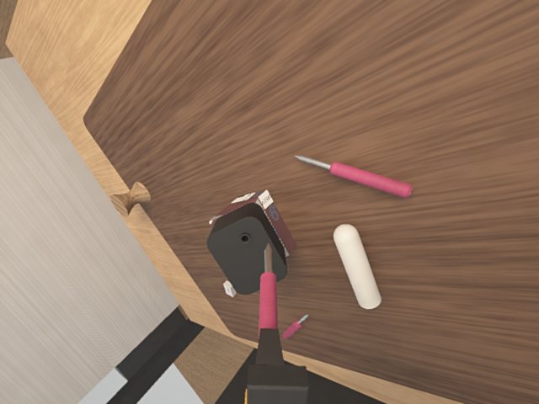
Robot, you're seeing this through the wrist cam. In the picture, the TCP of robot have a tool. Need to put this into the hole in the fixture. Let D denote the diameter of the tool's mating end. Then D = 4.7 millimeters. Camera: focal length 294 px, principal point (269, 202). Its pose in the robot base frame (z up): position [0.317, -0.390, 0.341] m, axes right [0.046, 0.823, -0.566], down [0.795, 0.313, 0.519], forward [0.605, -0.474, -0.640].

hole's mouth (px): (245, 239)
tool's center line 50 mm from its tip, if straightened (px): (269, 284)
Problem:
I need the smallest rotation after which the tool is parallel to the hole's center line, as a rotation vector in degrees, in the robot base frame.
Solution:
[-1, -10, 7]
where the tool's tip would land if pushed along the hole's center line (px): (268, 227)
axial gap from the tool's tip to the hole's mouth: 30 mm
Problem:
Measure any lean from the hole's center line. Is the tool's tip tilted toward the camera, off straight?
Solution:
Yes.
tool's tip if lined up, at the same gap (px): (242, 257)
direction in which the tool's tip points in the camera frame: [0.00, -0.49, 0.87]
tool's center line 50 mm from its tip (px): (268, 299)
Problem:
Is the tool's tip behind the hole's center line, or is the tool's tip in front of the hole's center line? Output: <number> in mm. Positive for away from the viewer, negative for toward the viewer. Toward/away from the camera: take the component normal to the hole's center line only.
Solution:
-12
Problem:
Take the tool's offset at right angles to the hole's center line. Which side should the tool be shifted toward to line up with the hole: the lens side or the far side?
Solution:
the far side
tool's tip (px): (268, 243)
